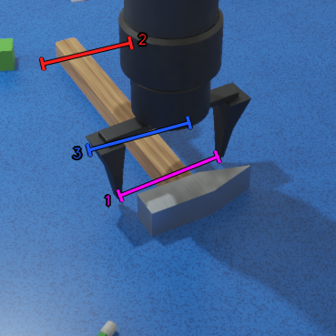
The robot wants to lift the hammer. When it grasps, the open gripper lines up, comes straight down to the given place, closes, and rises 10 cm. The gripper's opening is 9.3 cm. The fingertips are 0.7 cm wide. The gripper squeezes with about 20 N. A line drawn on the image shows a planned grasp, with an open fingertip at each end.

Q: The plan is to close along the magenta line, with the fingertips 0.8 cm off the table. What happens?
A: It's held firmly, and lifts cleanly.
